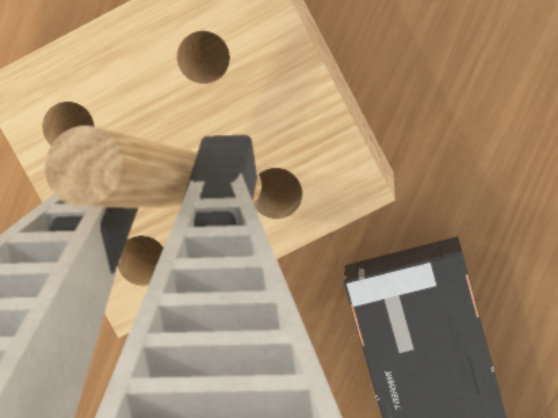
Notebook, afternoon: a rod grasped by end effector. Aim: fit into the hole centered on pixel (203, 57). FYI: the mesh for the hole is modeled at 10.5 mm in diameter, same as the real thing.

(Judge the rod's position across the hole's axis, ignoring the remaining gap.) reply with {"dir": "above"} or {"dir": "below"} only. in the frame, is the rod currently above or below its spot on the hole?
{"dir": "below"}

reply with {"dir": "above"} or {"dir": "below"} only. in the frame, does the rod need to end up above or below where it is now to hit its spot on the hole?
{"dir": "above"}

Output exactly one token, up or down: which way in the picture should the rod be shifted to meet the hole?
up

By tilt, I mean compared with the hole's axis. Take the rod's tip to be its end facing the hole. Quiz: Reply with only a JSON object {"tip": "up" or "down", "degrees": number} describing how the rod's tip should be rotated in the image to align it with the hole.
{"tip": "up", "degrees": 15}

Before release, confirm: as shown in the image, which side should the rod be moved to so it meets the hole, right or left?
Left

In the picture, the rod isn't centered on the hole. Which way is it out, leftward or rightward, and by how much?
Rightward, 7.6 mm

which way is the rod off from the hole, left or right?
right

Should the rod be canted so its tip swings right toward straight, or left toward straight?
Left
